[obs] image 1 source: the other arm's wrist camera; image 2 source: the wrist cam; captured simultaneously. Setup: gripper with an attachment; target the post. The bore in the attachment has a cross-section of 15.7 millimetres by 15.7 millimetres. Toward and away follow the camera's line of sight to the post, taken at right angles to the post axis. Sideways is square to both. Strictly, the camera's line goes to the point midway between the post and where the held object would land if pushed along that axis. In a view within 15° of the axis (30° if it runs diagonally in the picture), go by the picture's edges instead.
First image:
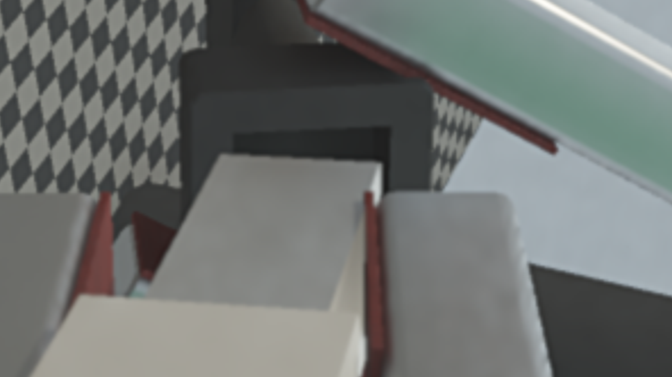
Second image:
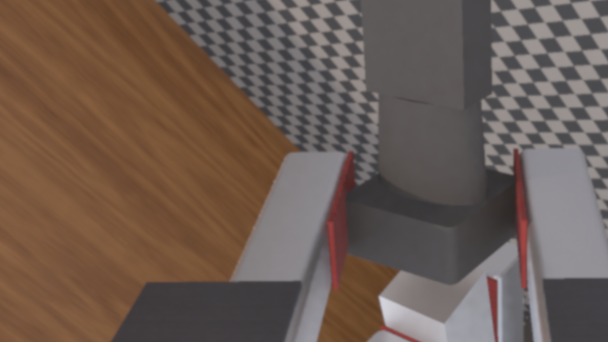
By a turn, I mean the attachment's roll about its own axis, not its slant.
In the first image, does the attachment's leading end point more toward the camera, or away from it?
toward
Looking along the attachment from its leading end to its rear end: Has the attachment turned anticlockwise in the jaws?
yes
